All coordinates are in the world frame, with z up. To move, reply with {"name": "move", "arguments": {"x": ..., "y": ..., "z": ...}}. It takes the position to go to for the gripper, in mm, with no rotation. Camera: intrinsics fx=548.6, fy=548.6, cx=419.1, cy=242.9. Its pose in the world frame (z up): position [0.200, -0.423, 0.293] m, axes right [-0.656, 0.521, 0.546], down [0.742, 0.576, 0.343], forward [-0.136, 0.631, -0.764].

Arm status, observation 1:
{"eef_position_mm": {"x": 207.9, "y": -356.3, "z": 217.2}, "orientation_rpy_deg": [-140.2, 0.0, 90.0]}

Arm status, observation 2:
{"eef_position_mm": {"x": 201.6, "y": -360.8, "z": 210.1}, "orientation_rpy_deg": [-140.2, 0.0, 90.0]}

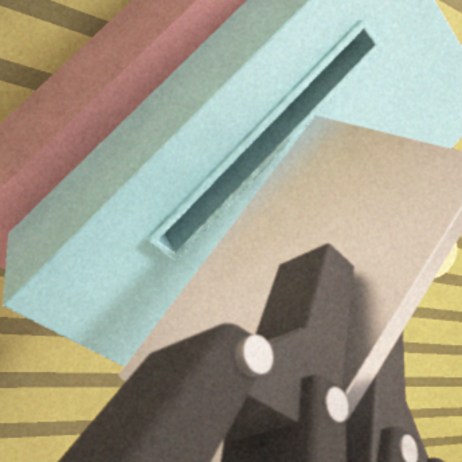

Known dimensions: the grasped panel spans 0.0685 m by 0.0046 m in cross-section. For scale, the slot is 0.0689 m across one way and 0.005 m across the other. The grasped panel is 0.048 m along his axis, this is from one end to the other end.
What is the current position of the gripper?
{"x": 201.6, "y": -360.8, "z": 210.1}
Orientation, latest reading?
[-140.2, 0.0, 90.0]
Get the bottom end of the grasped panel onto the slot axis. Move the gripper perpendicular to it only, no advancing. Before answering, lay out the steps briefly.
Now at {"x": 201.6, "y": -360.8, "z": 210.1}
Move by {"x": -23.2, "y": -4.5, "z": 0.0}
x: 201.6 - 23.2 = 178.4
y: -360.8 - 4.5 = -365.3
z: 210.1 + 0.0 = 210.1
So: {"name": "move", "arguments": {"x": 178.4, "y": -365.3, "z": 210.1}}
